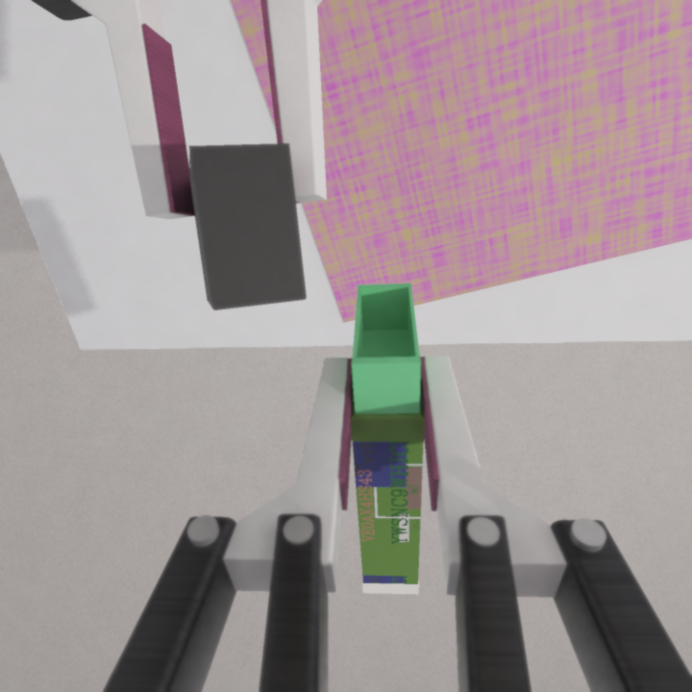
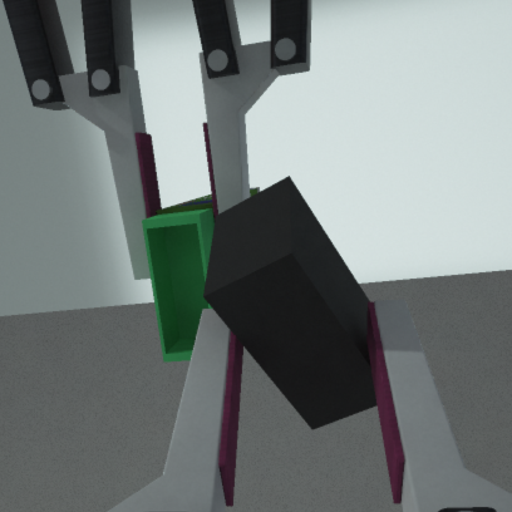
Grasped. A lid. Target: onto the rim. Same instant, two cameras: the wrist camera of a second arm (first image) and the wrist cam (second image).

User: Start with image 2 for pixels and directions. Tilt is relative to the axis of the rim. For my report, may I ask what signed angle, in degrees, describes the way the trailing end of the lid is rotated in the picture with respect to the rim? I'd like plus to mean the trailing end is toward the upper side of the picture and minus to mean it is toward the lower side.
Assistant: -24°
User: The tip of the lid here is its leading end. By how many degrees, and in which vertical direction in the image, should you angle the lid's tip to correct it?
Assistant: 24° down
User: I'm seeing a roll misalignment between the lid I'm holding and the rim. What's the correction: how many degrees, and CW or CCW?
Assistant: 23° CW
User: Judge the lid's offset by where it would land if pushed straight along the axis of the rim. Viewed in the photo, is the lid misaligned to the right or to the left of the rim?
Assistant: Right
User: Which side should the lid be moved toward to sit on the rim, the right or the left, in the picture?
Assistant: left
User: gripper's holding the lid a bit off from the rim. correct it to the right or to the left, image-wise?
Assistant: to the left
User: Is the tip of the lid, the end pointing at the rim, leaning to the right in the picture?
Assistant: No
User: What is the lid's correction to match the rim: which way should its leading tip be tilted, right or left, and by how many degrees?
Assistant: Right, 7 degrees
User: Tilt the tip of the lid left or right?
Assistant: Right
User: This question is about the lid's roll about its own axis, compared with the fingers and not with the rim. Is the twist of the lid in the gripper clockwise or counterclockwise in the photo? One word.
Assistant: counterclockwise
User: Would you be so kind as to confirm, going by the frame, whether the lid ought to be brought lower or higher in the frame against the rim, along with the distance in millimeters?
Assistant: Lower, 8.5 mm
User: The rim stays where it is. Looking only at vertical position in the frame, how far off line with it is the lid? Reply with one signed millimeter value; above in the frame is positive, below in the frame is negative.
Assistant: +8.5 mm
